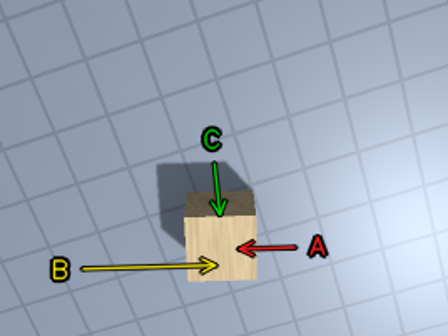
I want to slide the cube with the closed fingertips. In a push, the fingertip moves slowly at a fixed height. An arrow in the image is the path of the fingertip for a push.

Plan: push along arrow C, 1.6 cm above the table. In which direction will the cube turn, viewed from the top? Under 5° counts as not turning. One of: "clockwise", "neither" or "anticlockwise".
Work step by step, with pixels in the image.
The push goes from [214, 163] to [219, 214].
In the image, it goes mostly down.
The center of mass is at [221, 235].
The push's line passes through the center of mass.
Pushing down, through the center of mass, slides it with almost no turn.
Answer: neither
